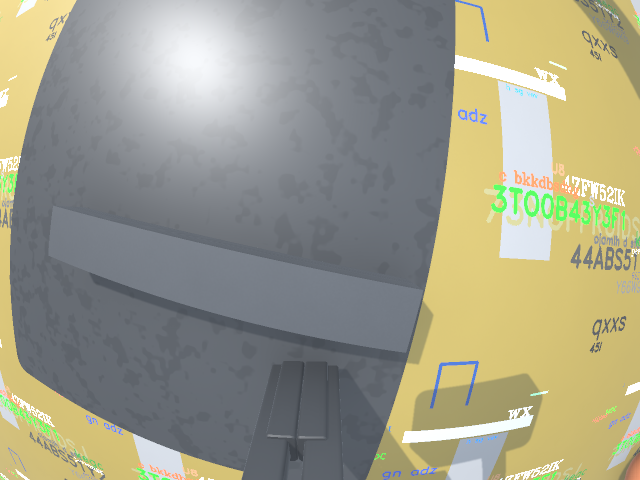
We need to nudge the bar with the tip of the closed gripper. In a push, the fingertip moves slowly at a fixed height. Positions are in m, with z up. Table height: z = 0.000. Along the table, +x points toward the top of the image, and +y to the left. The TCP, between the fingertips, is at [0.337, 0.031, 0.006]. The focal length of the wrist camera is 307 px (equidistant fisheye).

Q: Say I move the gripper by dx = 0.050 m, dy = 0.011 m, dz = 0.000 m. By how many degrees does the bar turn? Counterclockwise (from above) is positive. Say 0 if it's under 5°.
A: 20

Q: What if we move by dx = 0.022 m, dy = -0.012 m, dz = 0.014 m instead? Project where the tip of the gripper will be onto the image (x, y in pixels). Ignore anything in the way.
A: [333, 338]
